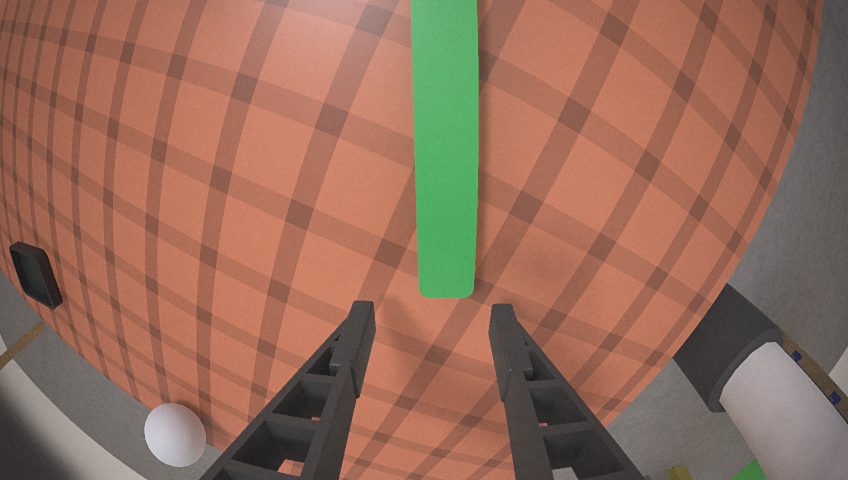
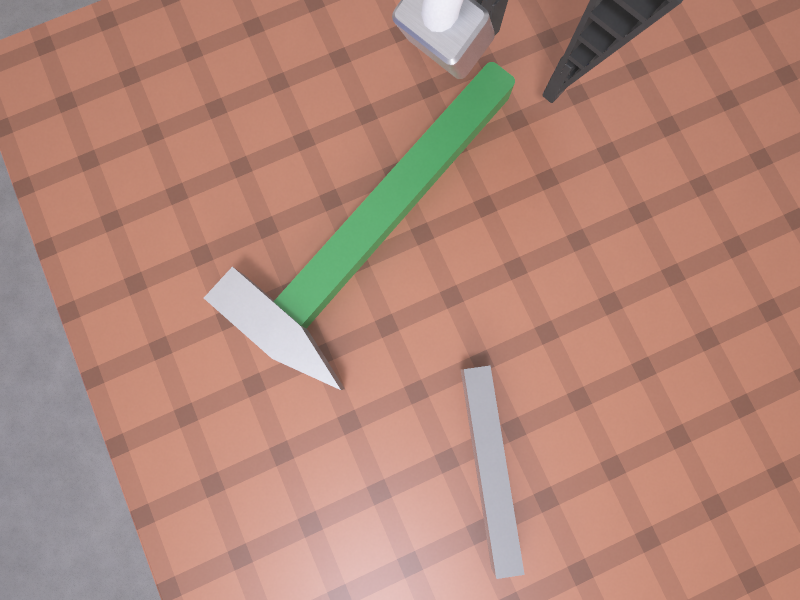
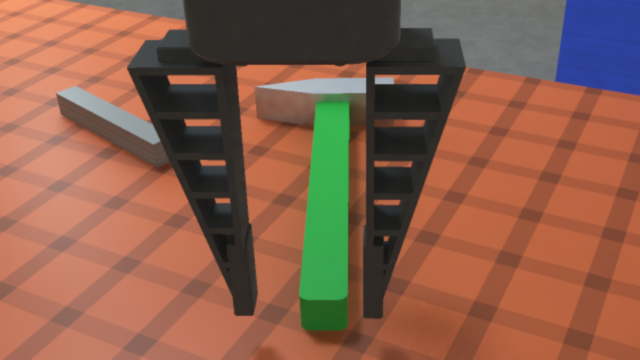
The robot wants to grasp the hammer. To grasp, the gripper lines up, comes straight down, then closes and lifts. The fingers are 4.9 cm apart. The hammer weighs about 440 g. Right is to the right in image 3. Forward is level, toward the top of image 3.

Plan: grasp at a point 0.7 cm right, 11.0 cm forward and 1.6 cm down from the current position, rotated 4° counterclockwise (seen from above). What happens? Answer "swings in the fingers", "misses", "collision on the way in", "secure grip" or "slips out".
swings in the fingers
